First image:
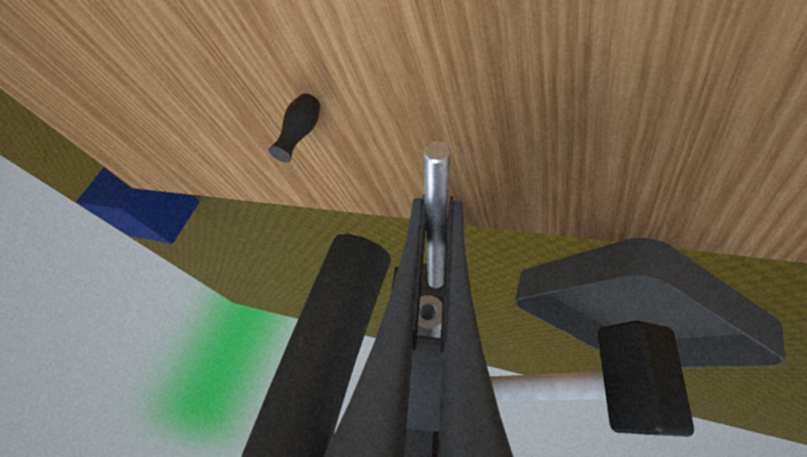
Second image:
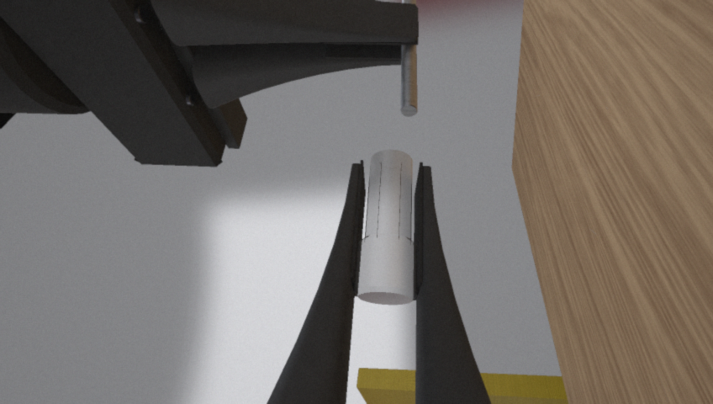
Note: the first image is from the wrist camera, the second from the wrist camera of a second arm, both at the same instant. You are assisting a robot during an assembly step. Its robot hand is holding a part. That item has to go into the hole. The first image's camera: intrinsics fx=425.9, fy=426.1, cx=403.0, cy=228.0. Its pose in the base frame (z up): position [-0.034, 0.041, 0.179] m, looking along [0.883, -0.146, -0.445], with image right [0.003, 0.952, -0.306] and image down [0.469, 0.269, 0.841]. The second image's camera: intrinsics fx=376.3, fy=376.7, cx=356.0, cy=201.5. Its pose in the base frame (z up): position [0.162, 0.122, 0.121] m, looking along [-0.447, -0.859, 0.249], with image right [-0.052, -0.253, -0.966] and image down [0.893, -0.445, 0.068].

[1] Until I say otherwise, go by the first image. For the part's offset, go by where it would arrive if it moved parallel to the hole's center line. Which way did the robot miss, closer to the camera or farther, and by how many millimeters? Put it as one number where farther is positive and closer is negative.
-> +4.5 mm

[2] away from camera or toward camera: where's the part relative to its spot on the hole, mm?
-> away from camera, 4.5 mm

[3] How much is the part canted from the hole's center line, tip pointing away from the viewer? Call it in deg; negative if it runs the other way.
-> 1

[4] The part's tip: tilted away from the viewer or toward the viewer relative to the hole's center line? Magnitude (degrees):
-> Away, 1°

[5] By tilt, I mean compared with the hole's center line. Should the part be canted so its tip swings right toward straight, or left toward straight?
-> Left

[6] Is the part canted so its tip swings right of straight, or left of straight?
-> Right

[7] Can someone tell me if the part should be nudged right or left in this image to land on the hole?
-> It should be nudged left.

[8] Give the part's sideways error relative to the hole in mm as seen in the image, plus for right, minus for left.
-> +1.2 mm

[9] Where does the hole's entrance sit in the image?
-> (427, 311)

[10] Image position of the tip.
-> (435, 280)

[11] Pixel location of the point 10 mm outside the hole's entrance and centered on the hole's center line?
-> (429, 301)

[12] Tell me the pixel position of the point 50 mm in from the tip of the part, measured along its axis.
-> (436, 187)

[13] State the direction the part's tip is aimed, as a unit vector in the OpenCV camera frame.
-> [0.06, 0.49, 0.87]

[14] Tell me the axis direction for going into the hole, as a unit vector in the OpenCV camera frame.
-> [0.01, 0.49, 0.87]

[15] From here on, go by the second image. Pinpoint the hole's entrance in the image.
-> (391, 161)

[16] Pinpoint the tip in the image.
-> (408, 111)

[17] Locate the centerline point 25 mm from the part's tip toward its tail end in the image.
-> (409, 53)

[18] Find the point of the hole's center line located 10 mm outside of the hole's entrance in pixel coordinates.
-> (392, 132)

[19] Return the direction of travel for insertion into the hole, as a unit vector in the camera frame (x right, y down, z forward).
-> [-0.08, 0.89, -0.45]

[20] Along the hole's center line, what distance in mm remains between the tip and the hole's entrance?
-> 16.6 mm

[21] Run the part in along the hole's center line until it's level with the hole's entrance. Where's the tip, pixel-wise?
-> (407, 159)

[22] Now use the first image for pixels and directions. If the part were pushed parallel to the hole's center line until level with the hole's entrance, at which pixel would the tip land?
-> (433, 299)

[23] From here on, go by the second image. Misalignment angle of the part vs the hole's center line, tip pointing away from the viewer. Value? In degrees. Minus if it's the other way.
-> -3

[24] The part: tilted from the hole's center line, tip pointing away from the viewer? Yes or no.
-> No
